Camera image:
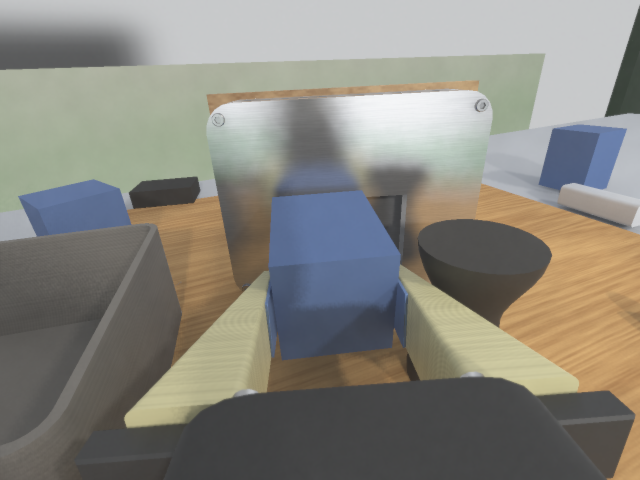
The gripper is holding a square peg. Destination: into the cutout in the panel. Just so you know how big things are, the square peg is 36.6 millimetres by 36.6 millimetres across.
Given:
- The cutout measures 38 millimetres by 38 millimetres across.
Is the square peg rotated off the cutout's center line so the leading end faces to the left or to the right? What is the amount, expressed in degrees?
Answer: Left, 2 degrees
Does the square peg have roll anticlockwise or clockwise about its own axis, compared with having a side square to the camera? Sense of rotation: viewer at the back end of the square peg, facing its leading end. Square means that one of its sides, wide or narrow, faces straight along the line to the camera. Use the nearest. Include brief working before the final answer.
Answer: Across its leading end, its midline runs from (276, 237) to (360, 229)
Square to the camera, that would run from (277, 242) to (360, 224)
So it's rolled about 9° clockwise
Answer: Clockwise
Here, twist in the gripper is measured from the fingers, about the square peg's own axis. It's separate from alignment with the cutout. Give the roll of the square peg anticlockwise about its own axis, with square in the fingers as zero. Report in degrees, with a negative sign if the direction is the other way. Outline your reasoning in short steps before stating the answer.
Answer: Across its leading end, its midline runs from (276, 237) to (360, 229)
Square in the fingers, that would run from (276, 237) to (360, 229)
So it's rolled about 0°
Answer: 0
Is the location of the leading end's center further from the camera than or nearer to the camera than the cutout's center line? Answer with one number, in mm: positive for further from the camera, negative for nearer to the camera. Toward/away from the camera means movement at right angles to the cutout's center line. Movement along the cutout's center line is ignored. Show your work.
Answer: Leading end at (319, 233), cutout at (361, 238)
Gap along the axis ≈ 2.2 mm
Pushed straight in, it lands at (319, 231)
Its miss has a component of 17.2 px nearer to the camera
Scale that way ≈ 2.03 px/mm
Offset = 17.2 / 2.03 = 8.5 mm
Answer: -8.5
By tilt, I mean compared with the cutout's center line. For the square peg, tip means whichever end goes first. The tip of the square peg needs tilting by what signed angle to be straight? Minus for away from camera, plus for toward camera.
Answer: -4°
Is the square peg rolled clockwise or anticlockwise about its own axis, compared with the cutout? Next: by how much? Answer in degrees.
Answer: 0 degrees
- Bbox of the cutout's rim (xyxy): [317, 194, 407, 277]
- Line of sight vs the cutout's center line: 28 degrees
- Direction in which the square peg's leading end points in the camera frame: [-0.11, -0.49, 0.87]
